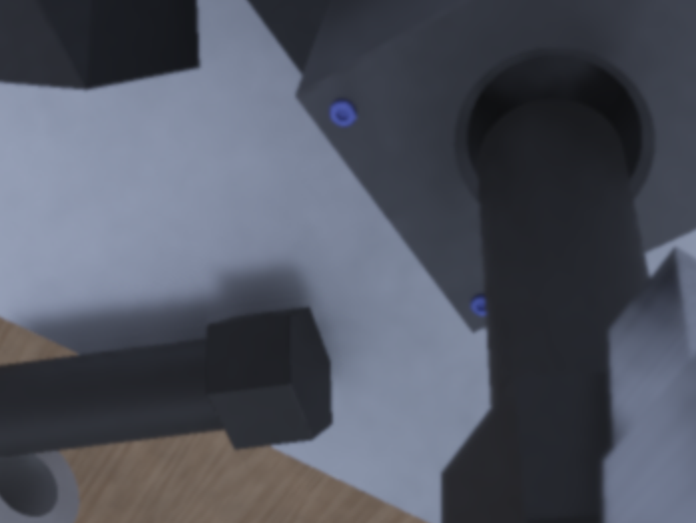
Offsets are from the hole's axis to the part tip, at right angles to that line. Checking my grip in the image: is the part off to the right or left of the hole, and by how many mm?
Left, 0.9 mm
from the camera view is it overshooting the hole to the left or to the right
to the left
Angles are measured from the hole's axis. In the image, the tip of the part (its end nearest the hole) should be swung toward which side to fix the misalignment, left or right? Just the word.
right
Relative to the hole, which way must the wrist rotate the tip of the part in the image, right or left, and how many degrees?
Right, 3.3 degrees
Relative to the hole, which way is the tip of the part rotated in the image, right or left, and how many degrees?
Left, 3.3 degrees
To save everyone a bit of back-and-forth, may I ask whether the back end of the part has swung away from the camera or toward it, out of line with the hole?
Away
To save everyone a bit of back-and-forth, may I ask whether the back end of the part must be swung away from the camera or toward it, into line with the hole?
Toward
